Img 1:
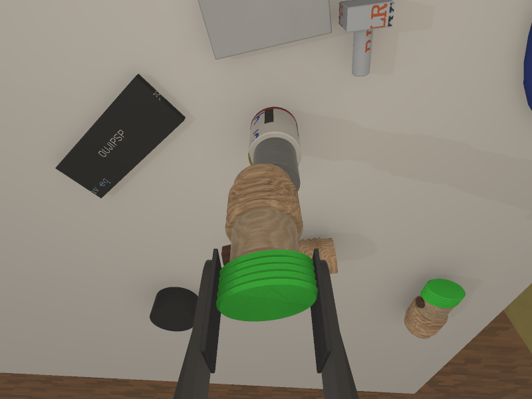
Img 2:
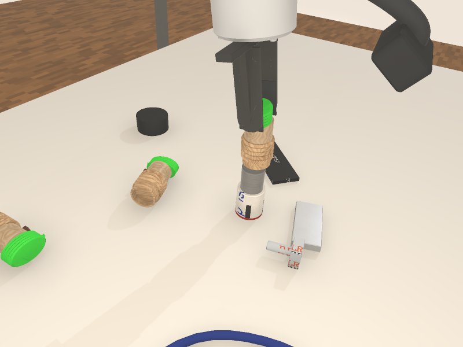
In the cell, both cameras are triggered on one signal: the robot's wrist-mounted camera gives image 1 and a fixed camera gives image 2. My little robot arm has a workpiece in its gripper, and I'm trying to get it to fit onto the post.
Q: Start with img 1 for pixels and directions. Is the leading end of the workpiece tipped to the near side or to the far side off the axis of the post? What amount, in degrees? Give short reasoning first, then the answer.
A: If it were straight, the workpiece would be seen about 37° from end-on
It's seen about 38° from end-on
Its back end leans 38 - 37 = 1° to the far side, so its leading end points to the near side
Final answer: near side, 1°
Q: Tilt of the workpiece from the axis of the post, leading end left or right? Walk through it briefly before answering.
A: Leading end at (262, 187)
50 mm back along its center line: (265, 274)
If it were straight, that would be at (261, 272)
The difference has a component of 4.8 px right
At about 2.85 px/mm, that's 4.8 / 2.85 = 1.7 mm
Its back end leans asin(1.7 / 50) = 2° that way, so its leading end points left
Final answer: left
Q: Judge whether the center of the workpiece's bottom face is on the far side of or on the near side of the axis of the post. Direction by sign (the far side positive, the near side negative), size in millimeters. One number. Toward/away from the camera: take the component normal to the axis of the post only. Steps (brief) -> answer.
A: Img 1: leading end at (262, 187), post at (275, 184)
Img 2: leading end at (256, 161), post at (253, 167)
Let g be the gap along the axis, d the offset away from img 1's camera, and s the offset to the right in img 1
s ≈ -6.2 mm
In img 1 it looks 1.3 mm out along the axis: 0.59 g + 0.81 d + 0.03 s = 1.3
In img 2 it looks 1.8 mm across the axis (right is positive): -0.95 d - 0.3 s = 1.8
Solving: g = 2.4 mm, d = 0.1 mm
Final answer: 0.1
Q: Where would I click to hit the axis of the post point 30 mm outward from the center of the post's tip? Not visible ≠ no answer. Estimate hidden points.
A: (277, 227)
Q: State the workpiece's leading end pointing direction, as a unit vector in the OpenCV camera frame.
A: [-0.03, -0.64, 0.76]
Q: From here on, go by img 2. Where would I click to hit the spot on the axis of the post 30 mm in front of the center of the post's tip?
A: (256, 141)
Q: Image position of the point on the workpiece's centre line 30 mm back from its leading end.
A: (258, 136)
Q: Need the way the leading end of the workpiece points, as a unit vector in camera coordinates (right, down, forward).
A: [-0.02, 0.78, 0.63]
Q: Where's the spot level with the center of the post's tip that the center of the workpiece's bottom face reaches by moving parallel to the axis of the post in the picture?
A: (256, 163)
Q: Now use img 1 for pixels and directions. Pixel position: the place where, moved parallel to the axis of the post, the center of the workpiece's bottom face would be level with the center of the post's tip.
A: (262, 184)
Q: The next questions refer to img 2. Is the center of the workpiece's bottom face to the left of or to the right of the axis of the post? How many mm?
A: right, 1.8 mm
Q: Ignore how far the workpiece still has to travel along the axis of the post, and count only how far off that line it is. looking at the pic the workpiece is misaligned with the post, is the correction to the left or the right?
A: to the left
